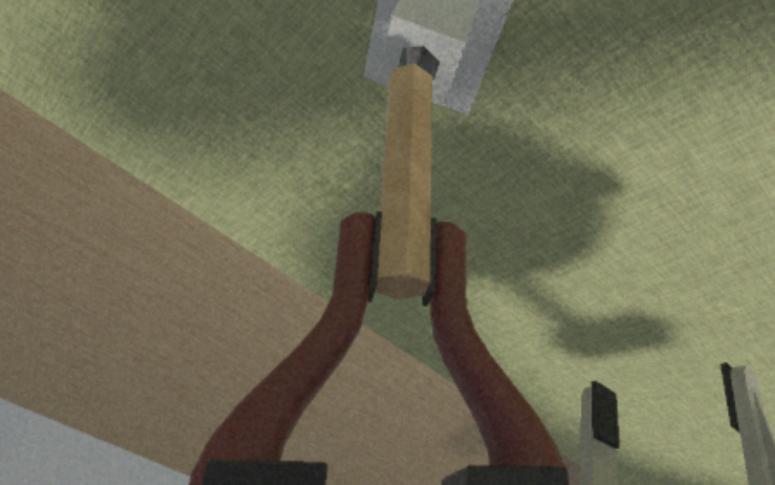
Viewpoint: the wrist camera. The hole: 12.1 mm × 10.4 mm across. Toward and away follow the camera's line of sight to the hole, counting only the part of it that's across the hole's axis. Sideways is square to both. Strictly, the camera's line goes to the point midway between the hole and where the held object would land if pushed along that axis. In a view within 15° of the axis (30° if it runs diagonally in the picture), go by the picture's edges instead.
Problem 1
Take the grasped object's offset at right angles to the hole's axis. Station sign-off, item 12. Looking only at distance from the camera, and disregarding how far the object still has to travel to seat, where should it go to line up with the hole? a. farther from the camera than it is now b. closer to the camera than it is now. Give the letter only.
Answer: a
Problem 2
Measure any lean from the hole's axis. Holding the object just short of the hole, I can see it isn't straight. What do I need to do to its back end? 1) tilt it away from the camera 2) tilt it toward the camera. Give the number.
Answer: 2
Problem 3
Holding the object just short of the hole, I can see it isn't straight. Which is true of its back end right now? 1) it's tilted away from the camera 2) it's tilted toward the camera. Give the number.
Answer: 1
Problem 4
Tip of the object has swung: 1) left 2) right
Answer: 1
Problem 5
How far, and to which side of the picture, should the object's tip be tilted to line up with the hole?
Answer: 14.2° to the right
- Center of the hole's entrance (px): (418, 64)
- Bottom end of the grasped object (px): (410, 81)
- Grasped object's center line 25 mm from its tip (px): (407, 159)
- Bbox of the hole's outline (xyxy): [398, 45, 439, 81]
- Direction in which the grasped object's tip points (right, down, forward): [-0.03, -0.84, 0.54]
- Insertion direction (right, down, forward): [0.17, -0.73, 0.66]
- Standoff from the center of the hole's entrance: 11.8 mm
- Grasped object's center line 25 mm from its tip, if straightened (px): (383, 144)
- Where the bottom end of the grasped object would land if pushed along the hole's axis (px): (421, 56)
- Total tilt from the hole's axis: 14.9 degrees
